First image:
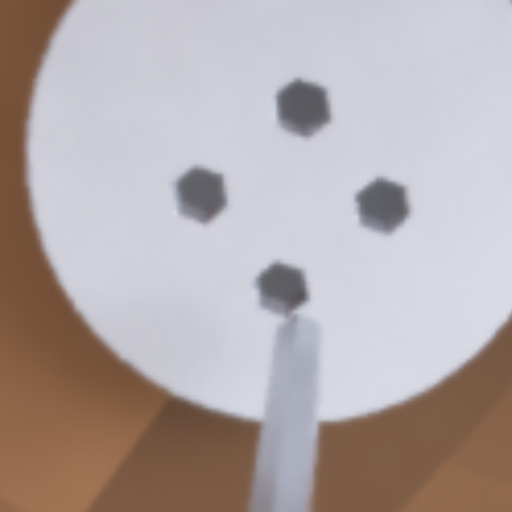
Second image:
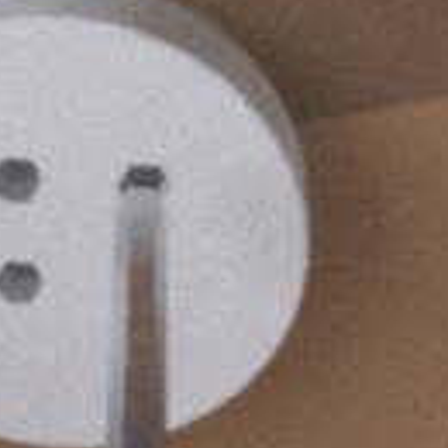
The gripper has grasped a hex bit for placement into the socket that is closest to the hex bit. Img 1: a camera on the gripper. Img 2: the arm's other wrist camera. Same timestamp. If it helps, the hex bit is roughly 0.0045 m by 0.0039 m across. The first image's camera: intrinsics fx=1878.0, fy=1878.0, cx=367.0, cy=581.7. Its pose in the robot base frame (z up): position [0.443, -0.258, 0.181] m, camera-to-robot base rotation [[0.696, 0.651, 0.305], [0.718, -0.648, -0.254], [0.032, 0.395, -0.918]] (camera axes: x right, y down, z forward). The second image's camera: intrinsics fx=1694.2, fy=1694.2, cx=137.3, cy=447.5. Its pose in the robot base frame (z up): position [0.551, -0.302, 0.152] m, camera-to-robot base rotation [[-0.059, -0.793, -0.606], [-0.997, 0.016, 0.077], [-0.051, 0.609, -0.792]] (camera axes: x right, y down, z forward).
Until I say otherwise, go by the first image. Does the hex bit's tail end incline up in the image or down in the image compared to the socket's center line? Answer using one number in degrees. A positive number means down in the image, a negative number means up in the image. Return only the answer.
1

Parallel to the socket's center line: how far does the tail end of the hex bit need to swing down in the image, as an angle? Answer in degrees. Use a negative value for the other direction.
-1

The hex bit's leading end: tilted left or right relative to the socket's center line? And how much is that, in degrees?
2° right

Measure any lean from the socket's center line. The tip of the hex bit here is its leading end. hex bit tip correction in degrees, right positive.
-2

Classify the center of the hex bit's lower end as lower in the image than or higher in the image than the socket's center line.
Lower

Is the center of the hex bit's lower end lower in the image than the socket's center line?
Yes

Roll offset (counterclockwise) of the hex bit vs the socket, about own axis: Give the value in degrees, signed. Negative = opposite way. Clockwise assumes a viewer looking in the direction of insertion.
-4
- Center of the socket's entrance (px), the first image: (280, 289)
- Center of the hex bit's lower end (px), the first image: (300, 336)
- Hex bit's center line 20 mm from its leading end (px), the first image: (291, 410)
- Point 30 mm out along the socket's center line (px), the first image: (276, 386)
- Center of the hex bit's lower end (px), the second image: (141, 205)
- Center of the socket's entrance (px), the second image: (145, 188)
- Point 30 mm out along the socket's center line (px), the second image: (127, 368)
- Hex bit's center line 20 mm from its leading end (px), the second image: (138, 329)
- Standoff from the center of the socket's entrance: 8 mm
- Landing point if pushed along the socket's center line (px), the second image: (145, 162)
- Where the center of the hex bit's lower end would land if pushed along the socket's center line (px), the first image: (300, 311)

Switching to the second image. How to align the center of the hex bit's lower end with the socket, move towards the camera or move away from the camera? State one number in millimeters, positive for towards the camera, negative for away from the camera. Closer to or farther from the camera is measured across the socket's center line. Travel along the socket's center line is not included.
-3

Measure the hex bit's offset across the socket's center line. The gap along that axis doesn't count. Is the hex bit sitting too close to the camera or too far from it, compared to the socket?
Too close
